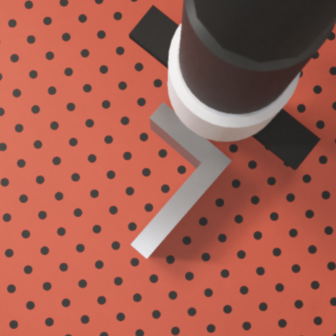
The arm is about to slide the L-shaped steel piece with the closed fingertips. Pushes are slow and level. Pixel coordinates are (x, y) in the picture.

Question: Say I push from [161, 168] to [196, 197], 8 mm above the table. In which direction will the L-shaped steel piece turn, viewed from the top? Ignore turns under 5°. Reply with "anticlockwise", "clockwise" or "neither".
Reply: neither
